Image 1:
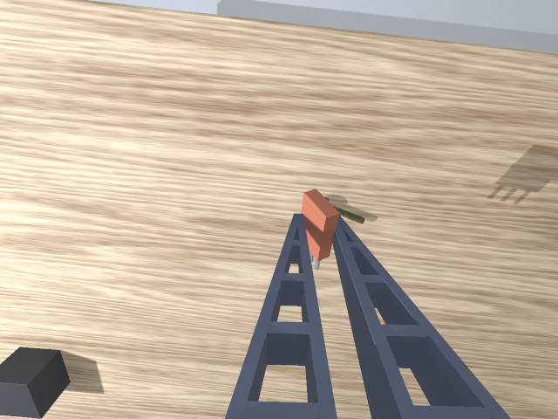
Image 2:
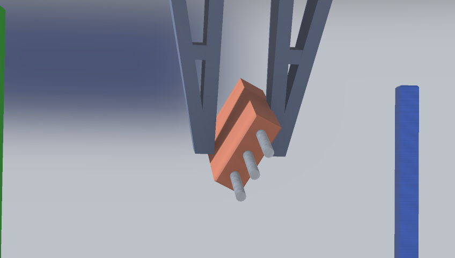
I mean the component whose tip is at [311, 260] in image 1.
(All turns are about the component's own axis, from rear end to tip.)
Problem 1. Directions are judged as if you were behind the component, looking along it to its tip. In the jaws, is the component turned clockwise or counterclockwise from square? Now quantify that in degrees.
counterclockwise, 27 deg

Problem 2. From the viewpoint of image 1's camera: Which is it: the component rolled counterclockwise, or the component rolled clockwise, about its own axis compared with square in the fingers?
counterclockwise

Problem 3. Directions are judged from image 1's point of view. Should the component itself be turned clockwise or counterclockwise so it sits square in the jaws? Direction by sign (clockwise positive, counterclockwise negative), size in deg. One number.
+27
